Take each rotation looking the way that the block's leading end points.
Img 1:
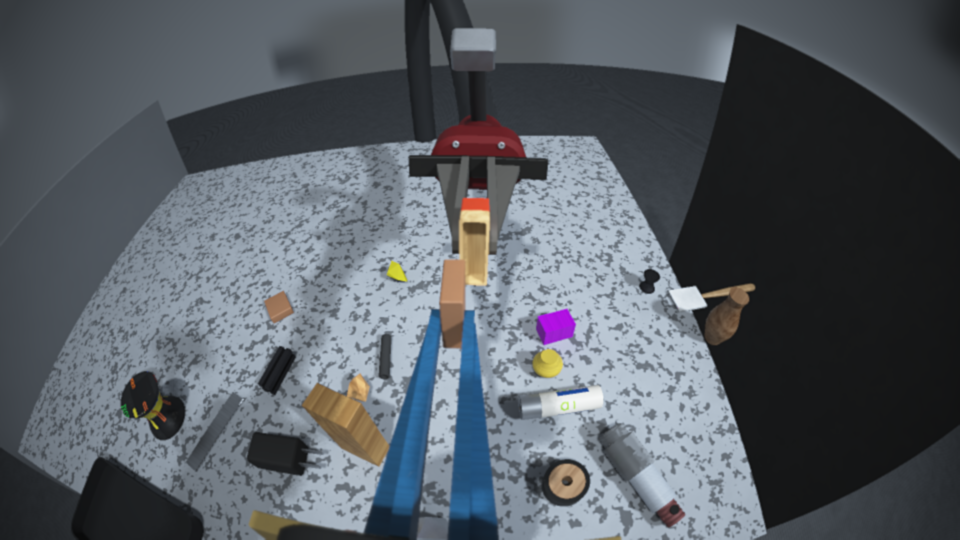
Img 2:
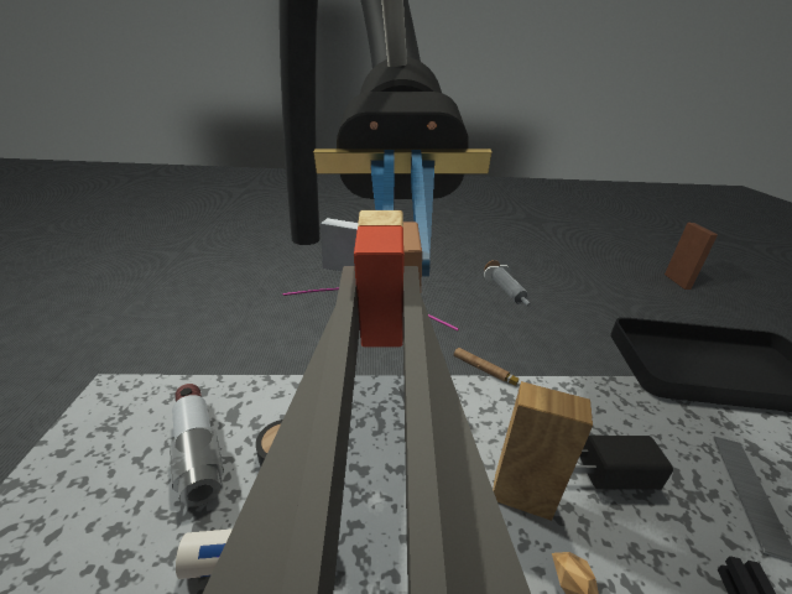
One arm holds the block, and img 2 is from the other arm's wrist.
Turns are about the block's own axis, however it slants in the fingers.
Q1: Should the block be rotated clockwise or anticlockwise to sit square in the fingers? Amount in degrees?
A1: 0 degrees
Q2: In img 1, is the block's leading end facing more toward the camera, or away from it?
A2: Away
